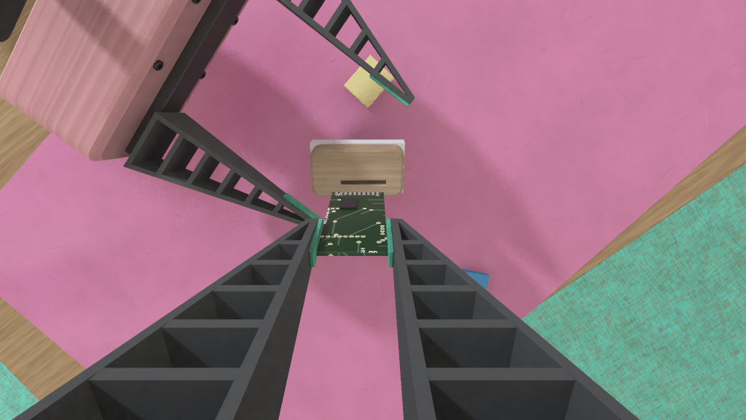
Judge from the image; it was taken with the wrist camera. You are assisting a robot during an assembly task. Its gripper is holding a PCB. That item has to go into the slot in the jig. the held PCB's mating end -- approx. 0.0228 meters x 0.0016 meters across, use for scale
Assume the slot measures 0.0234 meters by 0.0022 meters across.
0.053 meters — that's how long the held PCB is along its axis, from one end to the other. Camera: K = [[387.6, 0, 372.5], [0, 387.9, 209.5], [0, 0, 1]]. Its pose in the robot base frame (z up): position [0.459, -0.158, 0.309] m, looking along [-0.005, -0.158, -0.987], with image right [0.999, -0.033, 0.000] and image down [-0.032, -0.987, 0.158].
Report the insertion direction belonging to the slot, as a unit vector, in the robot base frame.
[0.01, 0.25, -0.97]
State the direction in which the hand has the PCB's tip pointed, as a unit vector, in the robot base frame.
[0.01, 0.25, -0.97]
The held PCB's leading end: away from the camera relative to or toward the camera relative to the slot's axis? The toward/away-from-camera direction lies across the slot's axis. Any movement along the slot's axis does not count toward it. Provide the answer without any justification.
toward
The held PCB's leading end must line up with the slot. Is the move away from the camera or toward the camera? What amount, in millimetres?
away, 5 mm
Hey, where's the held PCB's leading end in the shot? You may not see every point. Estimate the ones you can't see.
(358, 193)
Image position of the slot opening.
(363, 182)
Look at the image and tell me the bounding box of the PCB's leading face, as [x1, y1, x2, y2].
[332, 191, 383, 195]
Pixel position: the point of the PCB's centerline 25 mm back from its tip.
(355, 217)
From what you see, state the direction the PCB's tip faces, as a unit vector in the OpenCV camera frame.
[0.00, -0.40, 0.92]
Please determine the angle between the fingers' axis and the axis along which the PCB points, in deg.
0°
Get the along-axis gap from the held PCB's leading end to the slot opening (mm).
28 mm
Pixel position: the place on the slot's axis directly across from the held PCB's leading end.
(361, 203)
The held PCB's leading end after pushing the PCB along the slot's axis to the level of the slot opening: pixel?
(360, 174)
